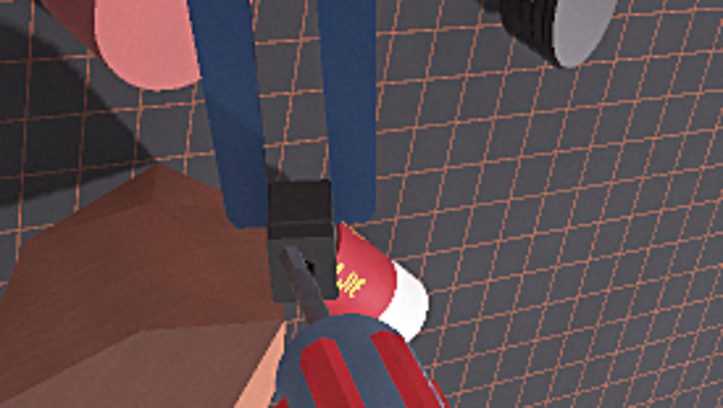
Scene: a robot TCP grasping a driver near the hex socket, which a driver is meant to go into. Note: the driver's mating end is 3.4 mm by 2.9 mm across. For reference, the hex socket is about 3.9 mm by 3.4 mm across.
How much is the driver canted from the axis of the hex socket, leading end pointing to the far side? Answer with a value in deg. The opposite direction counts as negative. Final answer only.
+6

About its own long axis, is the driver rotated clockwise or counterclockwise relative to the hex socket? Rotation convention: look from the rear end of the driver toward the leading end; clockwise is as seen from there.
counterclockwise

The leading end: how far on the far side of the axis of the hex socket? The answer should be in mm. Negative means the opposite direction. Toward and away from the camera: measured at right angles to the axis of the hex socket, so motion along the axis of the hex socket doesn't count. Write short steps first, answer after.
Leading end at [290, 255], hex socket at [303, 270]
Gap along the axis ≈ 12.2 mm
Pushed straight in, it lands at [290, 221]
Its miss has a component of 48.0 px to the near side
Scale that way ≈ 6.0 px/mm
Offset = 48.0 / 6.0 = 8.0 mm
Answer: -8.0

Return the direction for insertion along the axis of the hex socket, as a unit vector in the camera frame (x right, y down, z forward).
[-0.14, -0.54, 0.83]

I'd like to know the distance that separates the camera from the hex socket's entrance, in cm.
26.0 cm

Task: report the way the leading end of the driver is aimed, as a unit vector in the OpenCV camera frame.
[-0.30, -0.45, 0.84]
